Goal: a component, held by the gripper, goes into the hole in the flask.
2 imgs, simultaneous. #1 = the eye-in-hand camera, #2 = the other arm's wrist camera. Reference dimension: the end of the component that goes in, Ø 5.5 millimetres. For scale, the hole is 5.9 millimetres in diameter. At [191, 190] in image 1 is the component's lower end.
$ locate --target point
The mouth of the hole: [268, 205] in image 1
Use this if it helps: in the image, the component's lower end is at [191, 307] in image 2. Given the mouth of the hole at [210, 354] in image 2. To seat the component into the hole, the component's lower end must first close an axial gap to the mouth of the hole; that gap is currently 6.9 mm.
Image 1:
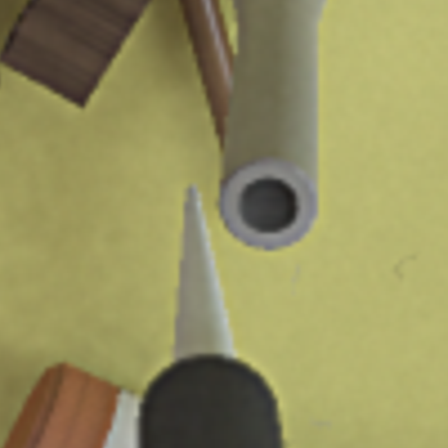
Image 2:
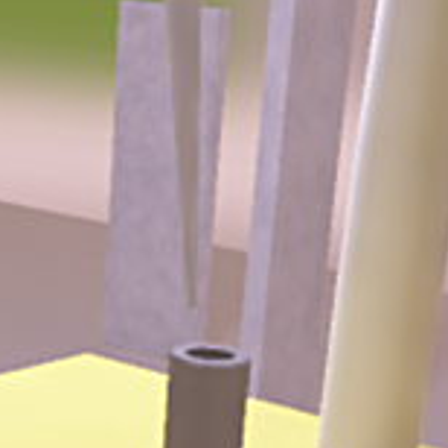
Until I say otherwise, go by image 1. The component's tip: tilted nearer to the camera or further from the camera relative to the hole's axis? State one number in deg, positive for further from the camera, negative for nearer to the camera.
5
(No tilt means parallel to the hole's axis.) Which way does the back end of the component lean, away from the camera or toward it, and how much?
Toward the camera, 5 degrees.
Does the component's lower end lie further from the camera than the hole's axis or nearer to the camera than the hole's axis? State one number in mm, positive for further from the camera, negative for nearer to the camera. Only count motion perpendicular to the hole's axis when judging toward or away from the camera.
-3.6
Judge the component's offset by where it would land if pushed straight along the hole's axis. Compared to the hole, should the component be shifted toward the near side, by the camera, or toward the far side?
Toward the far side, 3.6 mm.
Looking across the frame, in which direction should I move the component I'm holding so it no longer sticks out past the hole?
To the right.
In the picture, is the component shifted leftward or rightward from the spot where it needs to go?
It's shifted leftward.
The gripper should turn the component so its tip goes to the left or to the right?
So the tip goes to the right.
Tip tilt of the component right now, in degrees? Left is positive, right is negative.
+4°
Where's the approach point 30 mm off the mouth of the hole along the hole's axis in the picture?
[261, 343]
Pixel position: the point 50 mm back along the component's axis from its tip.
[207, 401]
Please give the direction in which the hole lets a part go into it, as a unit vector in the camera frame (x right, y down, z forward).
[0.07, -0.54, 0.84]
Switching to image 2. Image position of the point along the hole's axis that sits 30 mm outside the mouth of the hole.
[232, 82]
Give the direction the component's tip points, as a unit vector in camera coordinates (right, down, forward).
[0.00, 0.95, 0.30]
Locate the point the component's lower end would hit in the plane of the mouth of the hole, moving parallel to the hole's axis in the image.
[186, 369]
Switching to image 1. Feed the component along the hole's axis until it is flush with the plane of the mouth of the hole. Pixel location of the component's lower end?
[195, 163]
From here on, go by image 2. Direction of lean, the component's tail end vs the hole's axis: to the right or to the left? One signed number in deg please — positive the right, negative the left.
-6
